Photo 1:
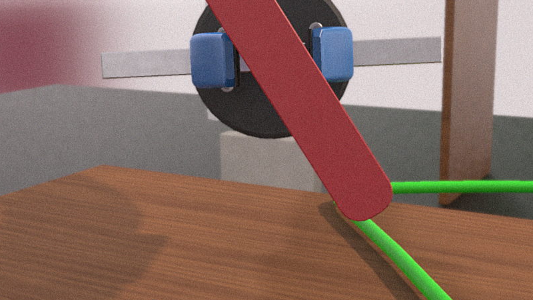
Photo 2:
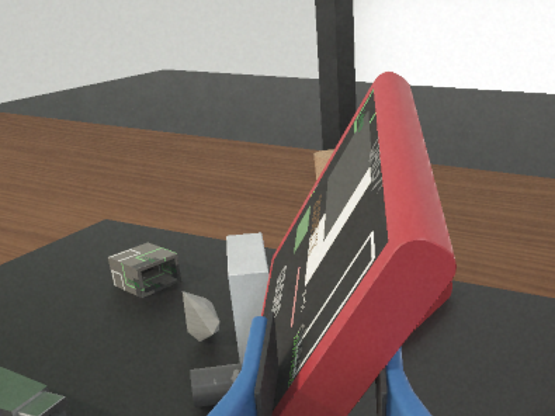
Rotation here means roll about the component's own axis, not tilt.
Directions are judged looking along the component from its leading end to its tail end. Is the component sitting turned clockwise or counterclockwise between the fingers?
Counterclockwise
